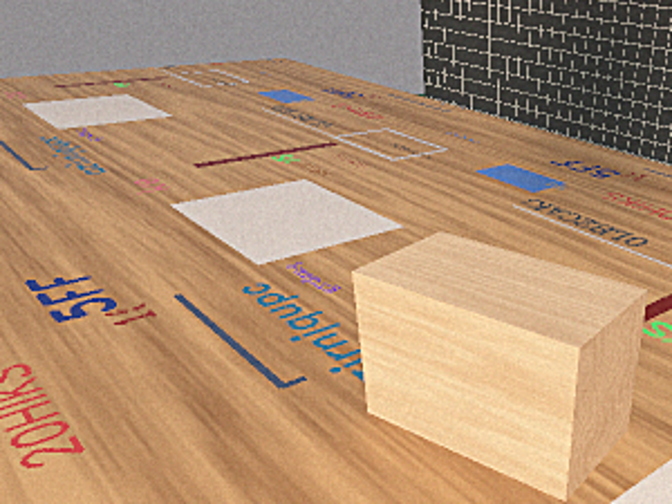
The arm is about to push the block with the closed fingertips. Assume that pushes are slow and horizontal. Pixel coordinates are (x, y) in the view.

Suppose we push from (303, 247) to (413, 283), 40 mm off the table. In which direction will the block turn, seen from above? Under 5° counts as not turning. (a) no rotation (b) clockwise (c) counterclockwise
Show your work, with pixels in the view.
In the view, it goes mostly right.
The center of mass is at (498, 355). Projected to the push's height, it's at (498, 310).
The push's line passes through the center of mass.
Pushing right, through the center of mass, slides it with almost no turn.
Answer: a
